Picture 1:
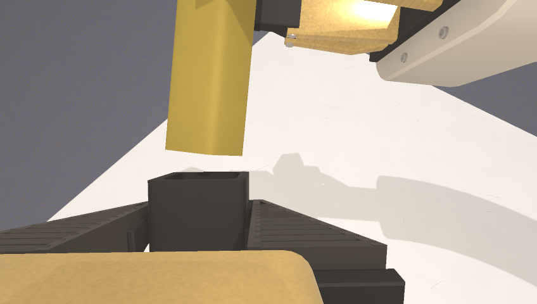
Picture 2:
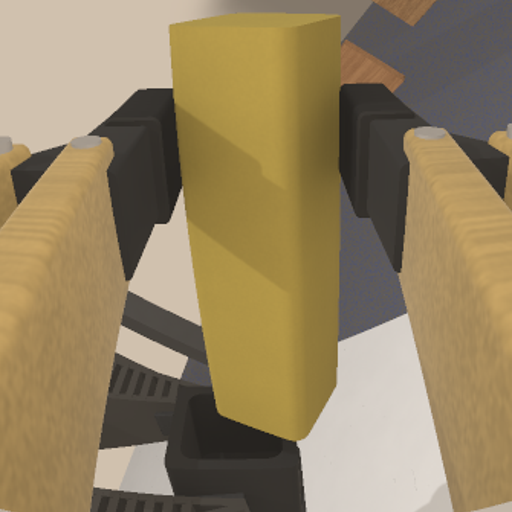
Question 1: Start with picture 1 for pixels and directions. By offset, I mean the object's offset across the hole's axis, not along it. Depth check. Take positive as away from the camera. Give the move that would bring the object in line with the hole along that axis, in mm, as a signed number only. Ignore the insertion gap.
-14
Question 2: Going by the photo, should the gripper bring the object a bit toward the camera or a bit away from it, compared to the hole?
A bit toward the camera, 14 mm.
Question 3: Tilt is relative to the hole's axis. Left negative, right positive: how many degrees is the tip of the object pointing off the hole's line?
-6°
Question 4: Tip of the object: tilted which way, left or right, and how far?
6° to the left
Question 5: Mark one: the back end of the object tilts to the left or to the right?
right
